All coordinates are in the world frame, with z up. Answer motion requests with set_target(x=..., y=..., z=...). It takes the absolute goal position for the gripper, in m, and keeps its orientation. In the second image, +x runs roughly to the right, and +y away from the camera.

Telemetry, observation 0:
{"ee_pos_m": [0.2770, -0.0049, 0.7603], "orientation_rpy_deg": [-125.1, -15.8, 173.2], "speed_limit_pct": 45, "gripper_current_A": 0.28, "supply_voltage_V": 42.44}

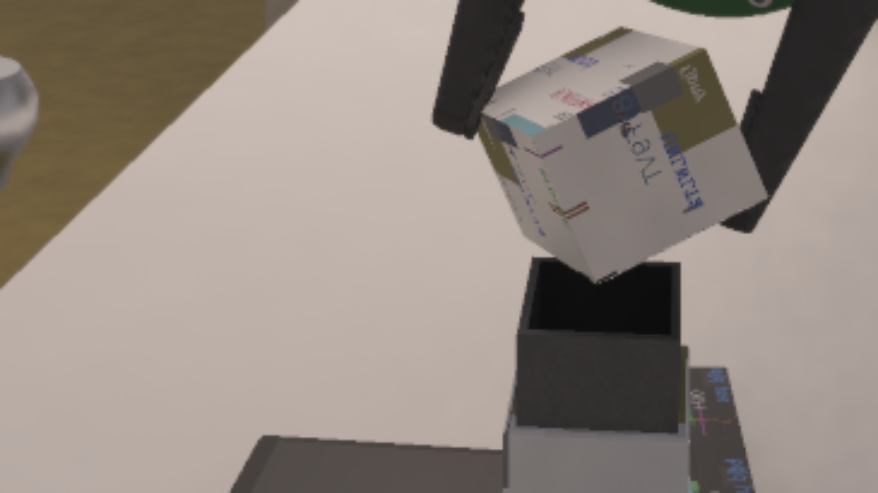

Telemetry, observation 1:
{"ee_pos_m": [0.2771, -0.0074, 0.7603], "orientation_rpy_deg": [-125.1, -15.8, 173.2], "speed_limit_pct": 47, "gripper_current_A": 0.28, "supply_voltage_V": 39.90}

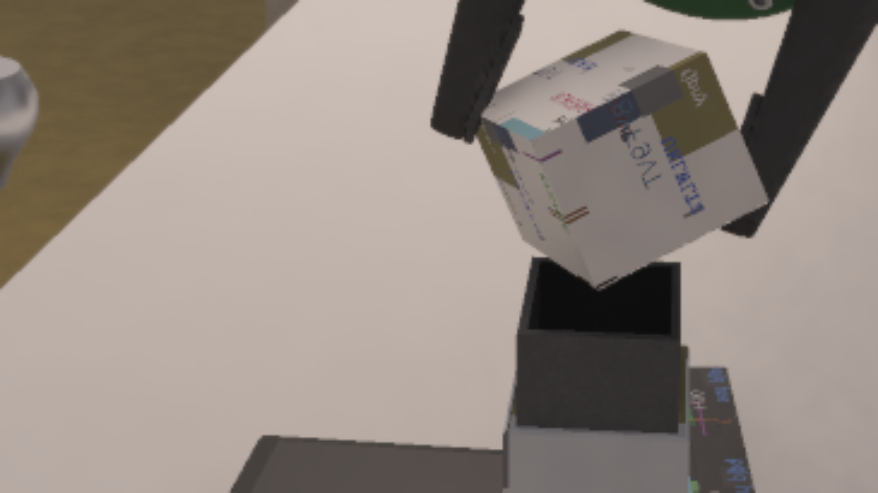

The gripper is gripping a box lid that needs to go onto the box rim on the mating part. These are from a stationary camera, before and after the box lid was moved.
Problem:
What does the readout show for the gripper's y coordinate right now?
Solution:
-0.0074 m

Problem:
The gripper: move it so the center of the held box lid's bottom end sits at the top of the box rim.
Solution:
set_target(x=0.2711, y=-0.0182, z=0.7505)
